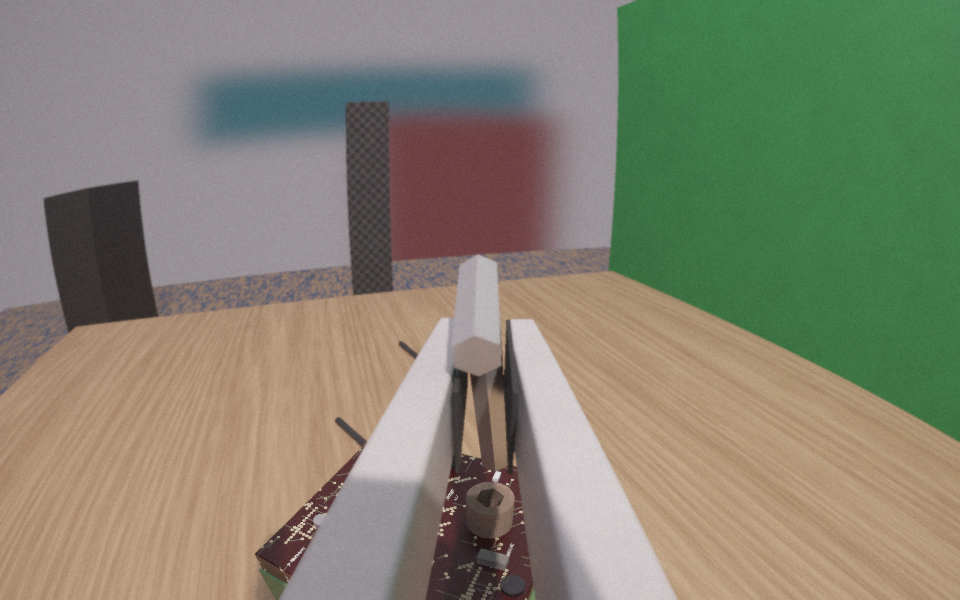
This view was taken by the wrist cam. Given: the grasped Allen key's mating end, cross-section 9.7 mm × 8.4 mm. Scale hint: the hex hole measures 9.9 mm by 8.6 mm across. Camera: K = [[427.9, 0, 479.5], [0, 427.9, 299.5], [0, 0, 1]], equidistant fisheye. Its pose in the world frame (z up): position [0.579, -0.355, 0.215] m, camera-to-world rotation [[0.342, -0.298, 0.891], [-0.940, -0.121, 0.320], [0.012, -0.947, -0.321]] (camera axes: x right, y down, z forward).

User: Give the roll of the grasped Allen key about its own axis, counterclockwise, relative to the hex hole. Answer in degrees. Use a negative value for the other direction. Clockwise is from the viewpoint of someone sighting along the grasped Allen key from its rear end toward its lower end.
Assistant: 19
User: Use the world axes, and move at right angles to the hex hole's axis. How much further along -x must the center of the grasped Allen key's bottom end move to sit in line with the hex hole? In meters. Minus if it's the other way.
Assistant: 0.0000
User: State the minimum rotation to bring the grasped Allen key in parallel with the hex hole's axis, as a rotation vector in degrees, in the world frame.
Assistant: [0, 17, 0]
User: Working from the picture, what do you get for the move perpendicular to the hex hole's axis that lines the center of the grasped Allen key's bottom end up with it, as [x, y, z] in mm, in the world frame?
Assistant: [0.0, 1.2, 0.0]
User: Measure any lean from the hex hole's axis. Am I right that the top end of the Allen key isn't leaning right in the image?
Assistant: Yes
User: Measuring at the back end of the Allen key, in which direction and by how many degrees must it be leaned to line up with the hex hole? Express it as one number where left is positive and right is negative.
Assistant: -4°
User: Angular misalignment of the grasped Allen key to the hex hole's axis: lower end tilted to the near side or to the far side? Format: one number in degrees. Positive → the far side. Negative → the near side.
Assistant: 16
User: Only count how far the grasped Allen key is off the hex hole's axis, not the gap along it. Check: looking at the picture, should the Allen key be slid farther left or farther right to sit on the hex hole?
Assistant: Farther left
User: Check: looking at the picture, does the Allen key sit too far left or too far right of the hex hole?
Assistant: Too far right
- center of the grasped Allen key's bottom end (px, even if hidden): [495, 460]
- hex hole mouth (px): [490, 497]
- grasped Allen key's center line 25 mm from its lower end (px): [490, 410]
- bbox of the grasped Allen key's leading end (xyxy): [484, 450, 506, 470]
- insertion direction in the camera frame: [-0.01, 0.95, 0.32]
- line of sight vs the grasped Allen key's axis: 34°
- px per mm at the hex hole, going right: 2.9
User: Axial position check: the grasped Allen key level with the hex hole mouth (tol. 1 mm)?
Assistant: no
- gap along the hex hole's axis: 0.0178 m
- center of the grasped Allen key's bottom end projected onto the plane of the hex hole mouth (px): [493, 498]
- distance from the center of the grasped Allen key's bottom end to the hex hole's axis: 0.0012 m
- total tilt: 17°
